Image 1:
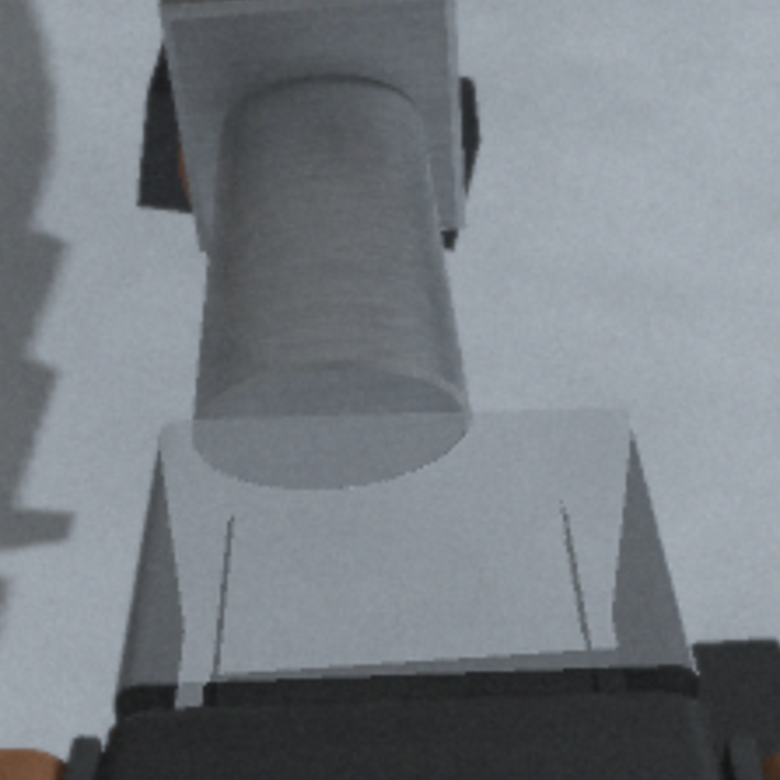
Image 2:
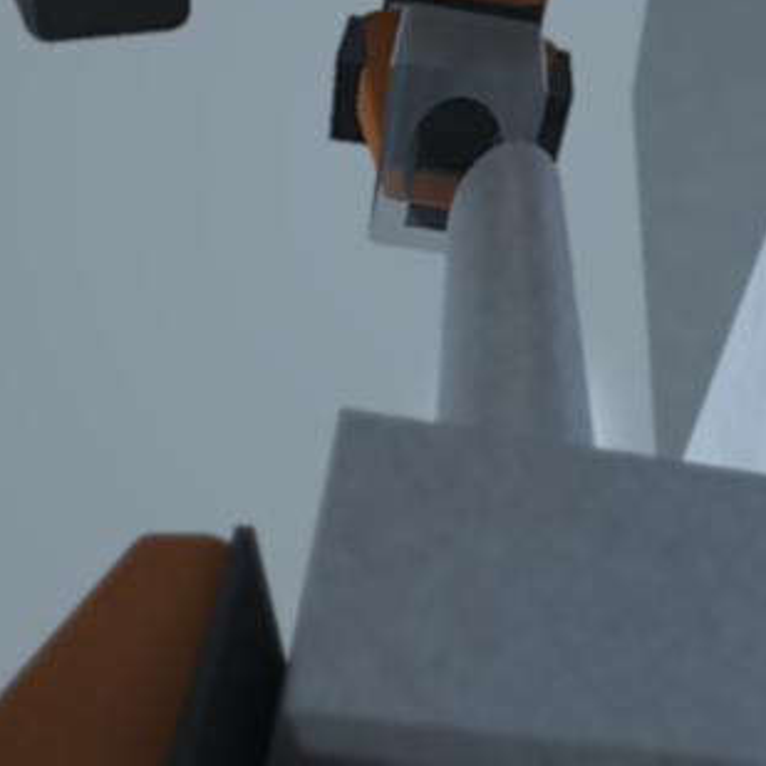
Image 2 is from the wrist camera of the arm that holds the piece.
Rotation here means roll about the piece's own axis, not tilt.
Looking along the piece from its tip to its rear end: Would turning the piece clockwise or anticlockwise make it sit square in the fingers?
clockwise
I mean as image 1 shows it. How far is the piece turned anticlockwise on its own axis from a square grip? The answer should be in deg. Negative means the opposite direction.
14
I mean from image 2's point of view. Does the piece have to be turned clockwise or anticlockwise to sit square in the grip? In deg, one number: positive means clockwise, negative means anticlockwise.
-14
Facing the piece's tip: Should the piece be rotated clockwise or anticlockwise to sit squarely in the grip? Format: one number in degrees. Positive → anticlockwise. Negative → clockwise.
-14
